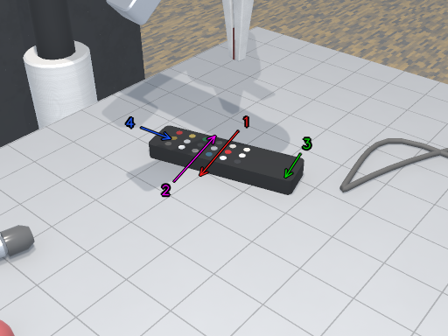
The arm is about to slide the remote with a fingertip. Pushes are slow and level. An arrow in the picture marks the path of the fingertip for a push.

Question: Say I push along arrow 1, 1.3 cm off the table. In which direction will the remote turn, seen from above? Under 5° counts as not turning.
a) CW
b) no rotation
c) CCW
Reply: c
